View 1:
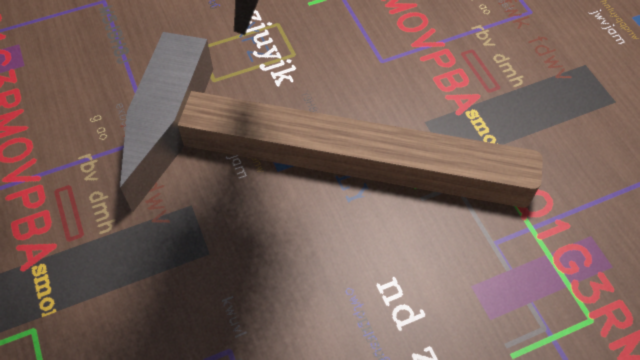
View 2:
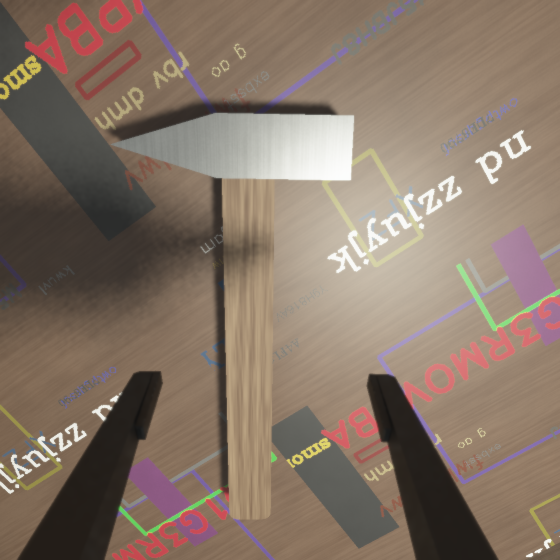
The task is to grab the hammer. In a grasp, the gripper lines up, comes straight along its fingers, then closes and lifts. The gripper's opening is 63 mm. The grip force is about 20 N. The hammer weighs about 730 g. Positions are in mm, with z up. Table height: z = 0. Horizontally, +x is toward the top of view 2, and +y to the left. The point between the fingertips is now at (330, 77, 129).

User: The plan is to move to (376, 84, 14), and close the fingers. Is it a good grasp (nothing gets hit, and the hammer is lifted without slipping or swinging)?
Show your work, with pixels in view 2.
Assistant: Open fingertips: (194, 193) and (311, 196)
Their height above the table: 14 mm
Way in: clear.
The fingers overlap it by 10 mm from their tips.
Width at the pads: 27 mm
Once gripped, the pads press on it head-on.
Weight: about 730 g
Center of mass: (255, 174)
The pads can hold that.
Answer: Yes
